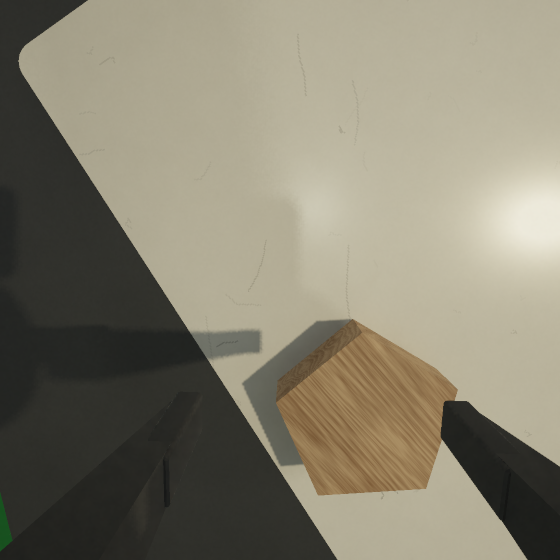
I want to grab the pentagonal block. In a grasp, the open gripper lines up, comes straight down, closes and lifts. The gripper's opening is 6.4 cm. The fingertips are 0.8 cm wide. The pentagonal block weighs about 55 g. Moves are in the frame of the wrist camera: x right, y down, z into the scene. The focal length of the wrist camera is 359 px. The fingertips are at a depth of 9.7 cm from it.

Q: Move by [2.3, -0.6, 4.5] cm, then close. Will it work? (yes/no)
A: no

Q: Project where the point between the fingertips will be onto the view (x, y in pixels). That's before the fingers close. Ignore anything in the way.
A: [366, 356]

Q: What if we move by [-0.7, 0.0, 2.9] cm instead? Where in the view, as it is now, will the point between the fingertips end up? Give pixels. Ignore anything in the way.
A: [292, 383]

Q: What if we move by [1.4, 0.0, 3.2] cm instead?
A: [349, 381]
